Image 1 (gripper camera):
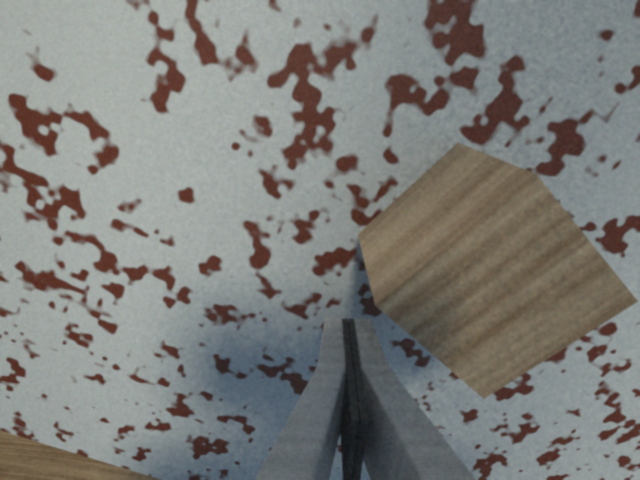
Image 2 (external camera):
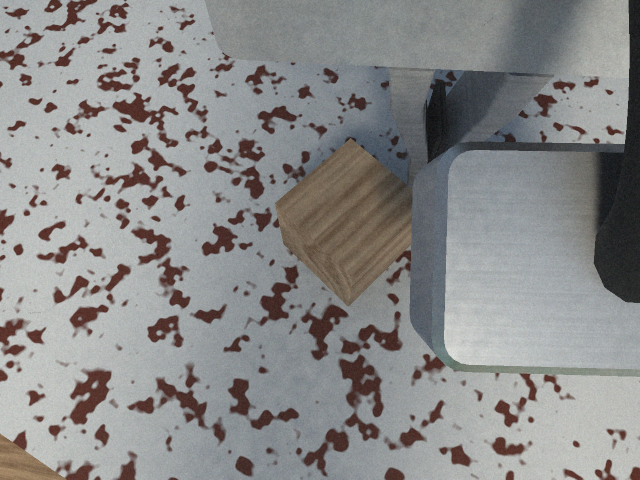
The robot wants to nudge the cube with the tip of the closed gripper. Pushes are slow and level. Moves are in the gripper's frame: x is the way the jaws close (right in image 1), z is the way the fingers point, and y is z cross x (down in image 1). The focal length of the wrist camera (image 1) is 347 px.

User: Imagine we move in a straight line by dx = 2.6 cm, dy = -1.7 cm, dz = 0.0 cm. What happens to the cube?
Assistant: It slides, and turns counterclockwise by about 30° (seen from above).

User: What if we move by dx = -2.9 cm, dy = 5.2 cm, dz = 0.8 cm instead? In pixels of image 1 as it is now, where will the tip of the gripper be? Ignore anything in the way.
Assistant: (258, 442)

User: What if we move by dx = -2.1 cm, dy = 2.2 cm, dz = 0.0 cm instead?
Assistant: (276, 403)
